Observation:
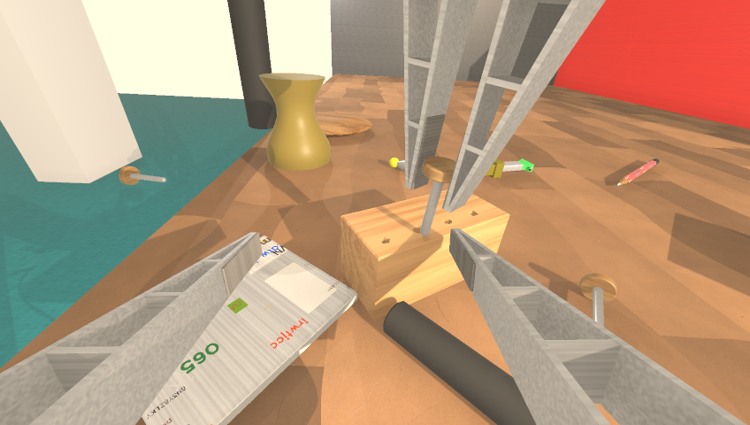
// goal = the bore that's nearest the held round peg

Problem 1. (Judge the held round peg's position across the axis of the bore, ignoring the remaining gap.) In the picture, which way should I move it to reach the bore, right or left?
left

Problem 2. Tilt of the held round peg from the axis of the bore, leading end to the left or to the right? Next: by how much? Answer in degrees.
left, 4.8 degrees

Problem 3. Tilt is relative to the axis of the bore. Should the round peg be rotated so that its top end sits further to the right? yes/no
no
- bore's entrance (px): (418, 230)
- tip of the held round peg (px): (423, 235)
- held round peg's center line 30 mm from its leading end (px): (439, 178)
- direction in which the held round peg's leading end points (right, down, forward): [-0.12, 0.82, 0.57]
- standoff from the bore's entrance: 0.2 mm
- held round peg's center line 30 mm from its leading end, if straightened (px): (433, 175)
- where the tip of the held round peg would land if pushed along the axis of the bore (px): (423, 235)
